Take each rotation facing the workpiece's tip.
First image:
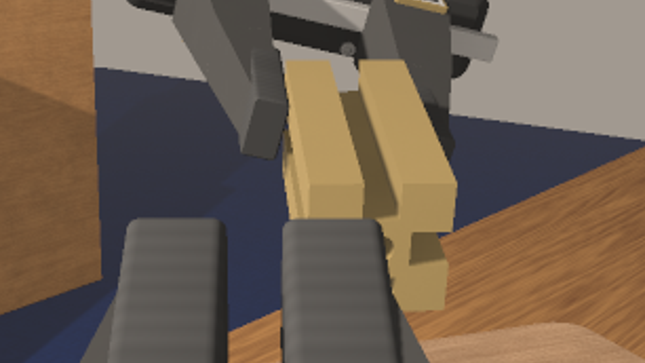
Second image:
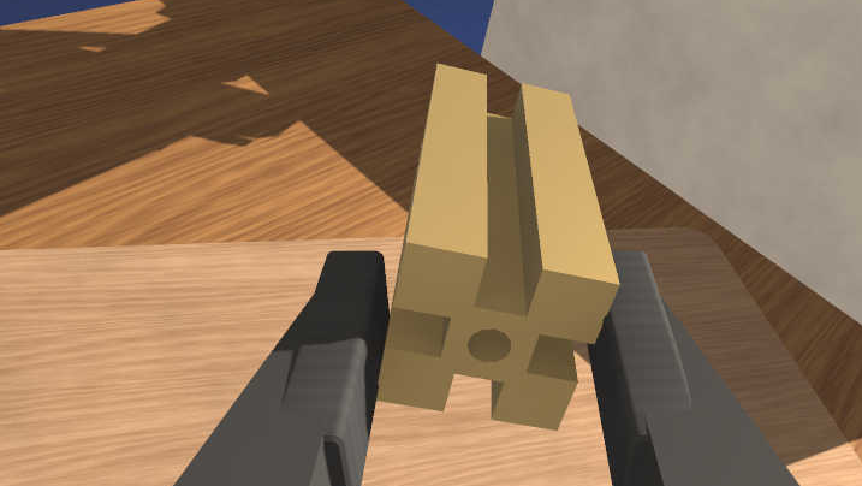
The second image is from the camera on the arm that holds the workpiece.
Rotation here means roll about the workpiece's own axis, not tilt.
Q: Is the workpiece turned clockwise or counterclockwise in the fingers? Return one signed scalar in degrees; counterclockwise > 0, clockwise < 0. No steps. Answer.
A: 13.4
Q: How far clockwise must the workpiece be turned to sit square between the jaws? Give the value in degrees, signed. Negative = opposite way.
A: 13.4
